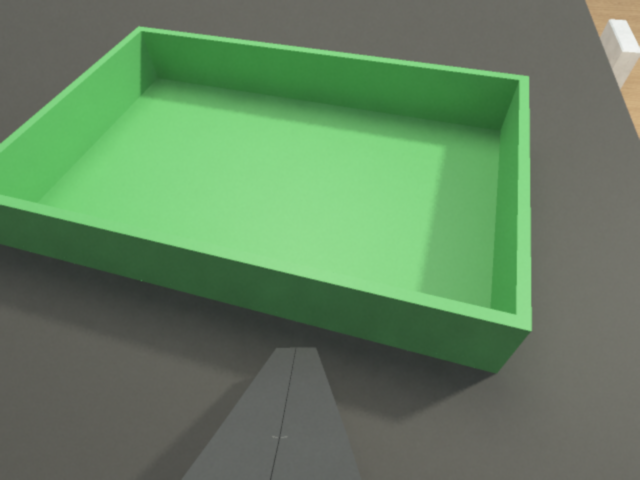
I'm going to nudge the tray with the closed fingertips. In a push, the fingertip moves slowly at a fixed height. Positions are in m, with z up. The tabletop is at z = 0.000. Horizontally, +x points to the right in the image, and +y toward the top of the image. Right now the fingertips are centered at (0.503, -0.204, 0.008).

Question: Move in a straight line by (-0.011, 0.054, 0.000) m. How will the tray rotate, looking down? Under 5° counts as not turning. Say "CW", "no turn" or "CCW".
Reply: no turn
